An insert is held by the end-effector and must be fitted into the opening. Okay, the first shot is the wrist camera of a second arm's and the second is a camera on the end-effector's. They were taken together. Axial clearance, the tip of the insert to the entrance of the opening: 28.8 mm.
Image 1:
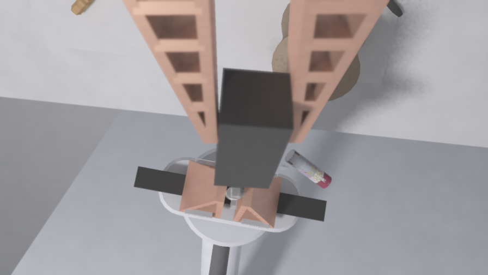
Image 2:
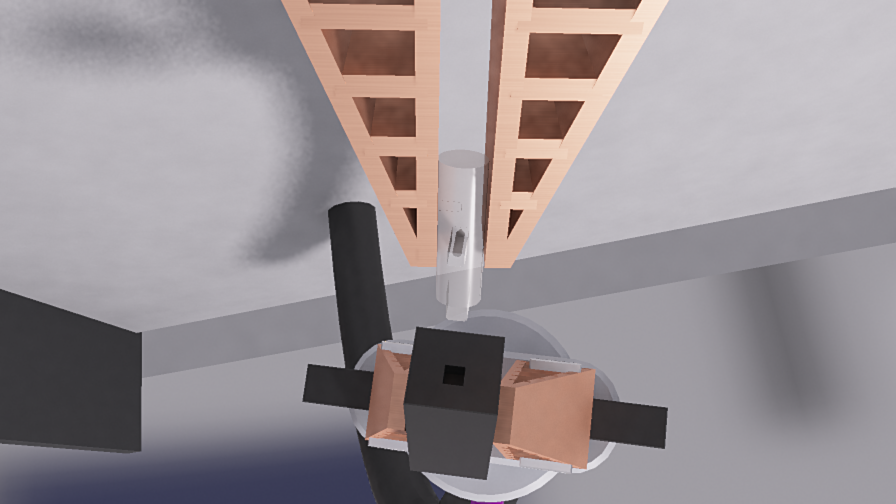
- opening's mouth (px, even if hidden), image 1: (242, 167)
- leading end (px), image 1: (235, 192)
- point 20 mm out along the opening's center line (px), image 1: (238, 185)
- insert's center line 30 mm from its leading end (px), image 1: (233, 194)
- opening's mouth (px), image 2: (454, 375)
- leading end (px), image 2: (457, 315)
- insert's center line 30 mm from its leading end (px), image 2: (462, 189)
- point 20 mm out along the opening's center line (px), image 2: (455, 335)
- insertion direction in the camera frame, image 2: [-0.01, 0.55, 0.84]
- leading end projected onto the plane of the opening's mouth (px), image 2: (455, 374)
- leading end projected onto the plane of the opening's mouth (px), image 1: (241, 167)

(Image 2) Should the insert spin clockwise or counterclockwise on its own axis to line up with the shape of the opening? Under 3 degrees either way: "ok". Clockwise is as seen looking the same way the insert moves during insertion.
ok

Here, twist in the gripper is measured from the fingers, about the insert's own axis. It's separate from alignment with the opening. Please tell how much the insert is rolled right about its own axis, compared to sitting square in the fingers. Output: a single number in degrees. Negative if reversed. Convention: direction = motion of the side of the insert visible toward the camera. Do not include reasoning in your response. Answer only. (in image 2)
-7.2

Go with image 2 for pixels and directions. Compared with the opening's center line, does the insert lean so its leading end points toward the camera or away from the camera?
toward

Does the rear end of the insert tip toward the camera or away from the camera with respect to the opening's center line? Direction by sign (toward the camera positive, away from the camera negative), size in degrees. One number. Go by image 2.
-18.2
